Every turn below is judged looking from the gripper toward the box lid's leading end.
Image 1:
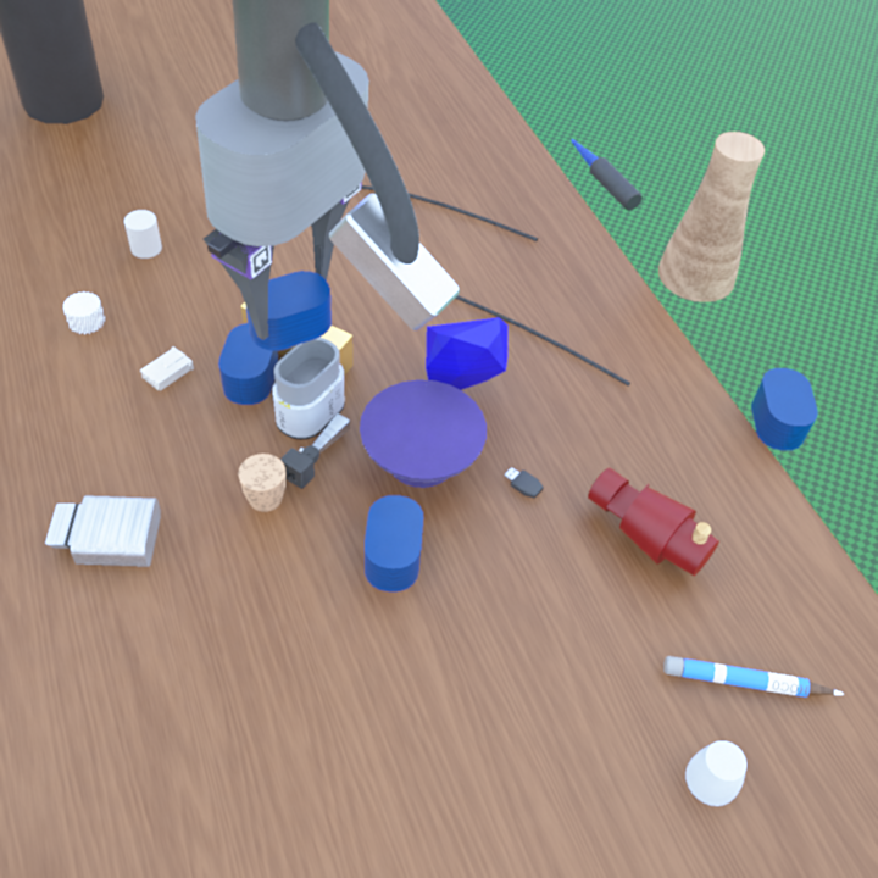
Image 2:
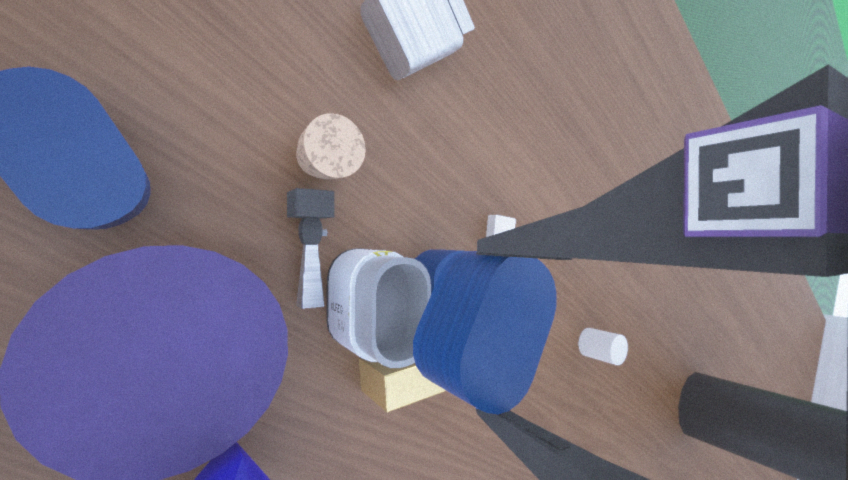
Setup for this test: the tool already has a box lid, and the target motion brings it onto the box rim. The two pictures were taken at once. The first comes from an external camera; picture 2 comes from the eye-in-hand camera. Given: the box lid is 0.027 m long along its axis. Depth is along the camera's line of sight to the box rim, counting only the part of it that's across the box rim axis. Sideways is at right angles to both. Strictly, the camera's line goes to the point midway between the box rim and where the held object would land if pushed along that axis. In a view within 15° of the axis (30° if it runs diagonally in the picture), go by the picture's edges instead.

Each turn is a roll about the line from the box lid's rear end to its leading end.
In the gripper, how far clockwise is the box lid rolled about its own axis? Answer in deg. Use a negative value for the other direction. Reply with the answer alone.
28
